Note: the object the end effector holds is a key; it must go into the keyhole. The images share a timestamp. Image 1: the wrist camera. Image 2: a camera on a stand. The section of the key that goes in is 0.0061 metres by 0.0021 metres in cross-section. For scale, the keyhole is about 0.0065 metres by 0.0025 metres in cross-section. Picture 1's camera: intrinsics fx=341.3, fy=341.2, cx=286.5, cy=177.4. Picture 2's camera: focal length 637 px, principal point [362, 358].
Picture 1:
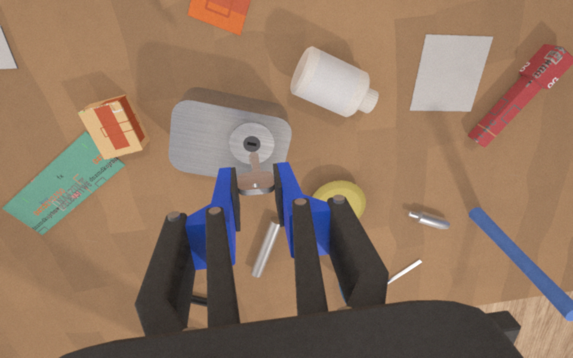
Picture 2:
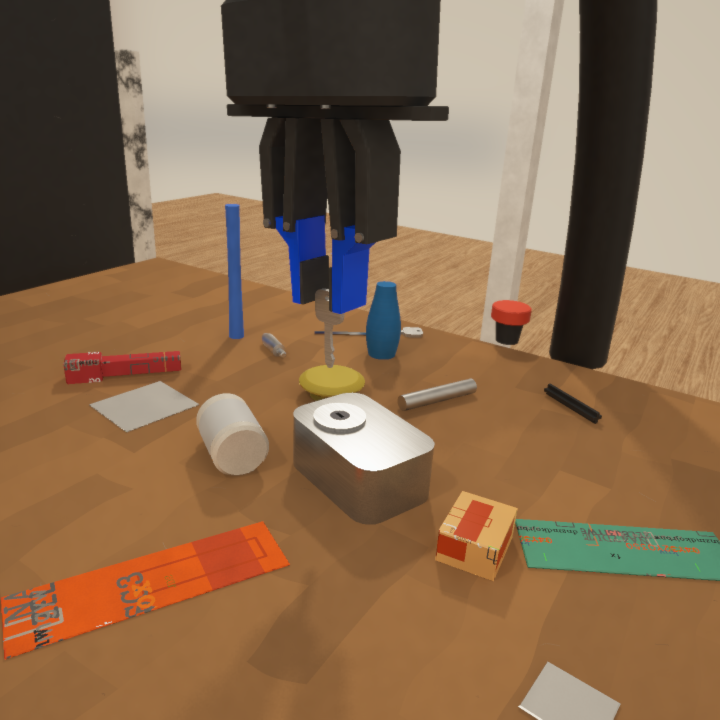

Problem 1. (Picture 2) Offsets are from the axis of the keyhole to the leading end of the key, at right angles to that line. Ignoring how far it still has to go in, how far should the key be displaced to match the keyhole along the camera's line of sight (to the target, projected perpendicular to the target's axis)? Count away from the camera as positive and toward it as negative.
+4.8 mm

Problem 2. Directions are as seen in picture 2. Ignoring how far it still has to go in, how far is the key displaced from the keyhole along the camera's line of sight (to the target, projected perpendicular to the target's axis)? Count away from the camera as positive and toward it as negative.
-4.8 mm

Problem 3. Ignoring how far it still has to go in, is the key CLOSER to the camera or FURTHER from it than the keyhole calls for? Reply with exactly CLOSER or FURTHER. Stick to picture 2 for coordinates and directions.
CLOSER

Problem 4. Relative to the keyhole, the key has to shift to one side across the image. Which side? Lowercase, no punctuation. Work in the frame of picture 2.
right

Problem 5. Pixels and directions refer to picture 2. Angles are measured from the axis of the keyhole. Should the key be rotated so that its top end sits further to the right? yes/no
yes

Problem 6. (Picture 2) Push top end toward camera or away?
toward

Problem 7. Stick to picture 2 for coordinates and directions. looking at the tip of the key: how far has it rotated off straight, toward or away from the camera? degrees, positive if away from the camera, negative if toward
-2.2°
